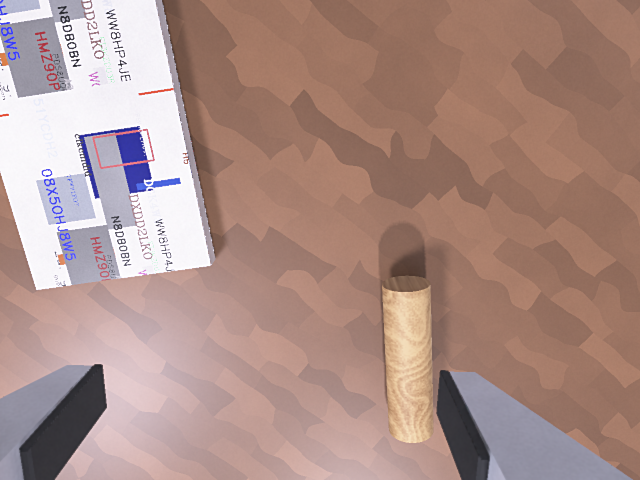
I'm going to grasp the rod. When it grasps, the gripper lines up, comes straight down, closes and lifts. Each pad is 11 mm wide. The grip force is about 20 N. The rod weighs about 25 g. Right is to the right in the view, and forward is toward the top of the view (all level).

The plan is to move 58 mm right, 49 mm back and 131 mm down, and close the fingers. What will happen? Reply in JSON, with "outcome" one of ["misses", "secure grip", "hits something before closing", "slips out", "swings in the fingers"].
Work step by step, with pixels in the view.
Open fingertips: (342, 332) and (488, 335)
Their height above the table: 29 mm
Way in: clear.
Between the pads: nothing. They close 4 mm short of it.
Answer: {"outcome": "misses"}
